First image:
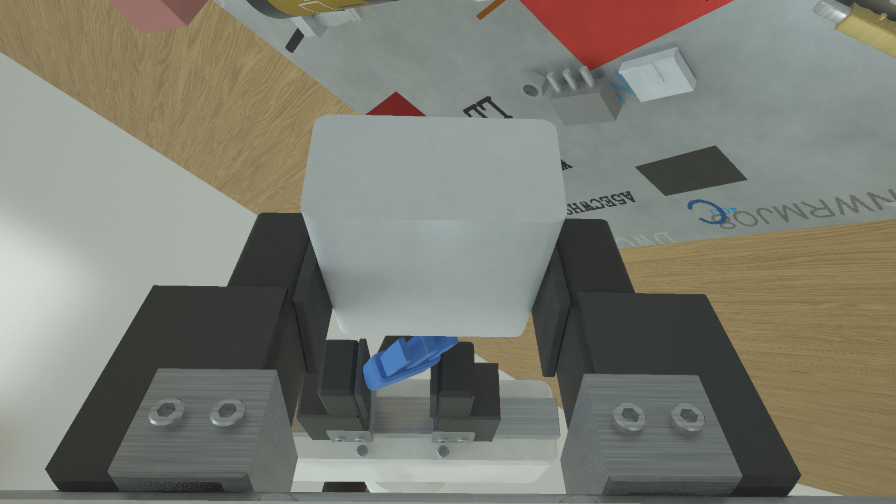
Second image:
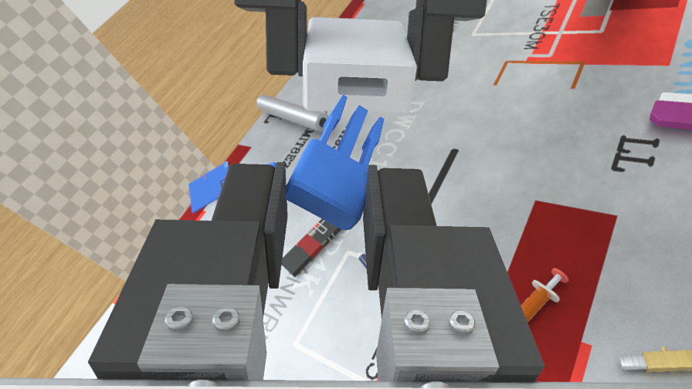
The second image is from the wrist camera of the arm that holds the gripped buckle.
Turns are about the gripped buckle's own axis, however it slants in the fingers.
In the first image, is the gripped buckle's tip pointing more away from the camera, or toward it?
Toward

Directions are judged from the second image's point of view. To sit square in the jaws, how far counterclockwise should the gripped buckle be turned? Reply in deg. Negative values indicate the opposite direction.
23

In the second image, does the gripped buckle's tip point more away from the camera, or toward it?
Away

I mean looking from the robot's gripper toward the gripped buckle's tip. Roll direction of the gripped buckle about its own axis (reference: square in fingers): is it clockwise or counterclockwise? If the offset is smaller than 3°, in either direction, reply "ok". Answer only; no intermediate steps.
Clockwise
